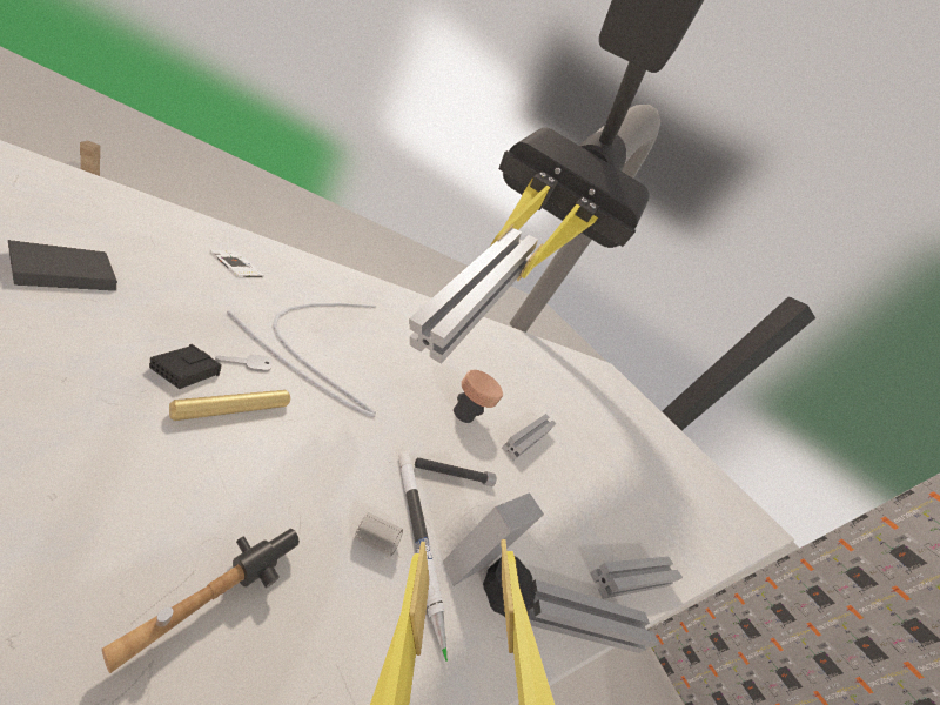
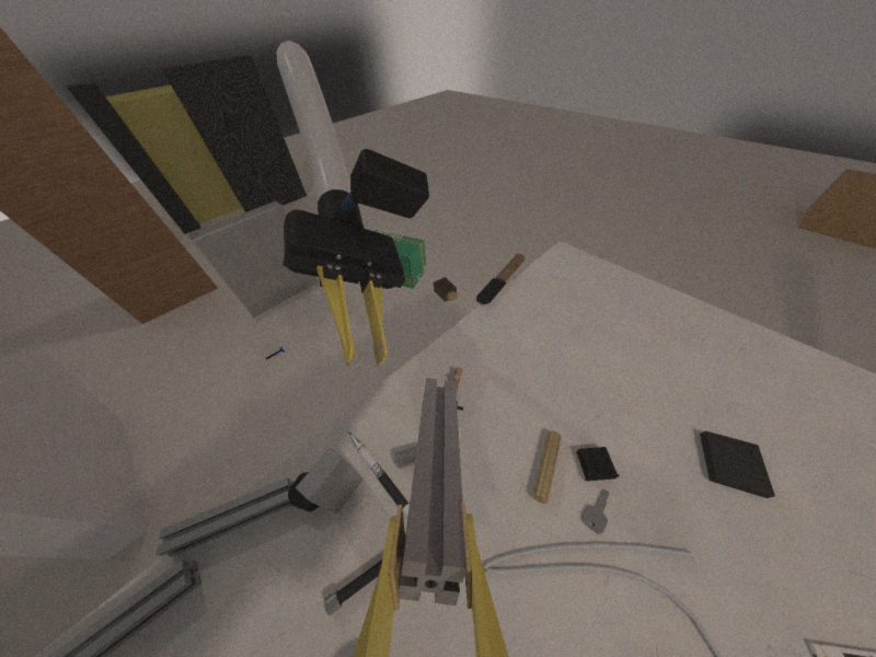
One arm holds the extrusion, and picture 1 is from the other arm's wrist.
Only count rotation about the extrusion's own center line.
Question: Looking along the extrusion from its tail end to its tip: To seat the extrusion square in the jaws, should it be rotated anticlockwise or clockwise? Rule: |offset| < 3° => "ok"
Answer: anticlockwise
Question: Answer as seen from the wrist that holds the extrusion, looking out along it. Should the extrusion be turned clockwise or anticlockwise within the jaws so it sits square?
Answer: anticlockwise
